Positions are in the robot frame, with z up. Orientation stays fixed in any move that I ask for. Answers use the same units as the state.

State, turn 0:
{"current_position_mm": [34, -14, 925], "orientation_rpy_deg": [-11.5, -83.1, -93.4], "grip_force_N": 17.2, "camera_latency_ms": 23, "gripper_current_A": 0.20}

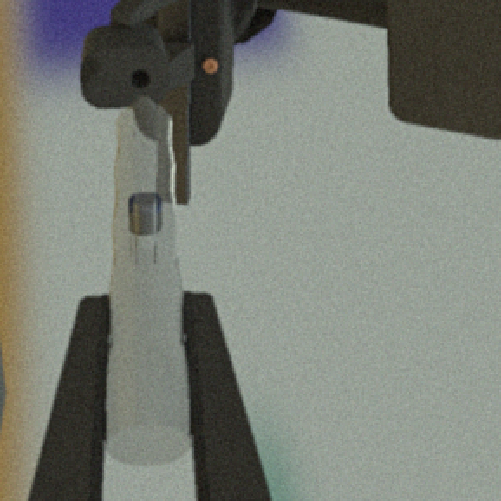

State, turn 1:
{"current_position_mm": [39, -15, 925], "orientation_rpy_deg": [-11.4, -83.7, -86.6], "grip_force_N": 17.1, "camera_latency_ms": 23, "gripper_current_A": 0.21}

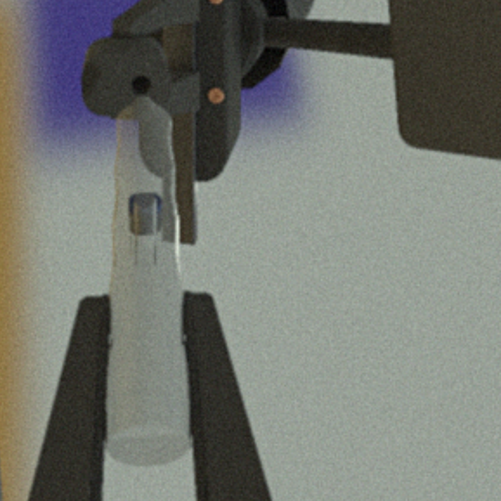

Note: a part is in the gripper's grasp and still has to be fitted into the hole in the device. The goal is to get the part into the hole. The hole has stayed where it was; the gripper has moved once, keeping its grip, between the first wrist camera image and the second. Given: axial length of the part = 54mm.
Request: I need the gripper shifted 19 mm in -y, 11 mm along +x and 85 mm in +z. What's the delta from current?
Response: [11, -19, 85]
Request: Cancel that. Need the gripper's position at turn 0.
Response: [34, -14, 925]
